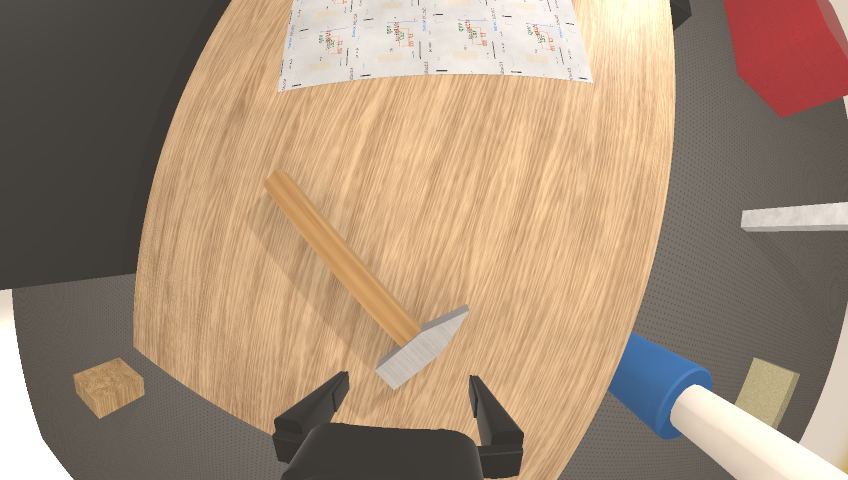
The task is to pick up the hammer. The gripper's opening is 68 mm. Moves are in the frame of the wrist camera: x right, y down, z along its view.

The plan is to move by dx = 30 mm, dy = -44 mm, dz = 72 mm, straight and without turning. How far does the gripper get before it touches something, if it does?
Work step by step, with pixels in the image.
Path of the gripper's tip: [408, 383] to [451, 288]
Height above the table: 86 mm to 12 mm
Nothing is in the way.
Answer: All the way

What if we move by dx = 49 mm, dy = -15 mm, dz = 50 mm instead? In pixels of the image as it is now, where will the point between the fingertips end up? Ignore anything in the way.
[480, 331]

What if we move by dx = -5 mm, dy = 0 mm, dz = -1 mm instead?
[399, 384]

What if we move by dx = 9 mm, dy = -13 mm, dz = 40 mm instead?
[423, 340]

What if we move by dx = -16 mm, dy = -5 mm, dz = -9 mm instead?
[377, 382]

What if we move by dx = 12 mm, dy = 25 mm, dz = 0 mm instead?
[428, 420]

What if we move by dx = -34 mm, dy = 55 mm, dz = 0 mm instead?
[355, 454]

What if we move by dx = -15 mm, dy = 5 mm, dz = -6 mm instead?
[381, 394]

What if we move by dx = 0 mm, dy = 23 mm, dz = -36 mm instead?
[405, 454]
